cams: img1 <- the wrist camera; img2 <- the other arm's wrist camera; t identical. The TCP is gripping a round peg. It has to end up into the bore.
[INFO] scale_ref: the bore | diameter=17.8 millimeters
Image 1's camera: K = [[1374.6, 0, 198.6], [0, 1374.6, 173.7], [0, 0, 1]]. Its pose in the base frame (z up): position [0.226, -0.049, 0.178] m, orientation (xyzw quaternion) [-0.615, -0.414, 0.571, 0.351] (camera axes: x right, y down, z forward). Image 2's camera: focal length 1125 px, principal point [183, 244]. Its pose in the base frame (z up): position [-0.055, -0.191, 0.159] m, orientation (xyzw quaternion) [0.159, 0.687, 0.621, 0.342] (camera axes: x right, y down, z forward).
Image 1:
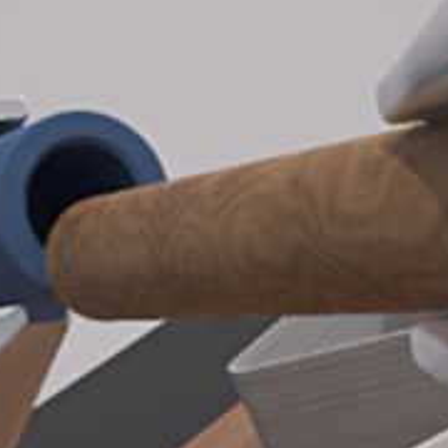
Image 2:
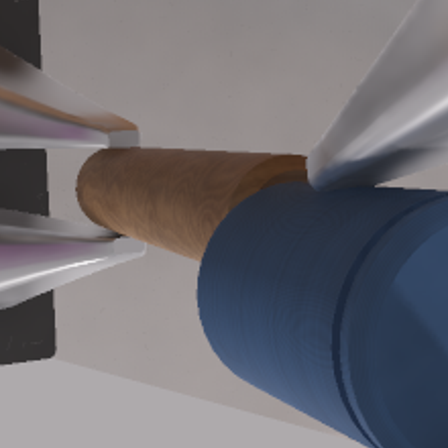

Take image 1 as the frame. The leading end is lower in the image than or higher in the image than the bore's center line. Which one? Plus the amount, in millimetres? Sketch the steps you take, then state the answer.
Leading end at [98, 260], bore at [86, 203]
Gap along the axis ≈ 0.3 mm
Pushed straight in, it lands at [97, 260]
Its miss has a component of 57.9 px down in the image
Scale that way ≈ 6.99 px/mm
Offset = 57.9 / 6.99 = 8.3 mm
=> Lower, 8.3 mm
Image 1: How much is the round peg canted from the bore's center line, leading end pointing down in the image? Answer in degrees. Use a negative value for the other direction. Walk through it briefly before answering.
Leading end at [98, 260]
50 mm back along its center line: [278, 237]
If it were straight, that would be at [271, 231]
The difference has a component of 7.3 px down in the image
At about 9.04 px/mm, that's 7.3 / 9.04 = 0.8 mm
Its rear end leans asin(0.8 / 50) = 1° that way, so its leading end points up in the image
=> -1
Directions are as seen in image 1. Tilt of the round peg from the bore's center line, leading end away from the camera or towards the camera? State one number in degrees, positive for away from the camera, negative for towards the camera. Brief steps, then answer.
If it were straight, the round peg would be seen about 23° from end-on
It's seen about 24° from end-on
Its rear end leans 24 - 23 = 1° away from the camera, so its leading end points towards the camera
=> -1
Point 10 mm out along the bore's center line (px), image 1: [114, 196]
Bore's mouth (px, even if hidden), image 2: [296, 287]
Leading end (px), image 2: [296, 223]
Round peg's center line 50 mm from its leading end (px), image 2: [182, 200]
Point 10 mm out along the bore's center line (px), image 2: [267, 279]
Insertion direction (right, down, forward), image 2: [0.31, 0.08, -0.95]
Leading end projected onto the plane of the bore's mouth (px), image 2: [297, 223]
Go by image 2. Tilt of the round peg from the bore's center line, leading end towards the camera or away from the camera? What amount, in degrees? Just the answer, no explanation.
Towards, 1°
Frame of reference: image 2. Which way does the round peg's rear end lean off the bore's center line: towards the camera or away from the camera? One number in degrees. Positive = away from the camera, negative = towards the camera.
1
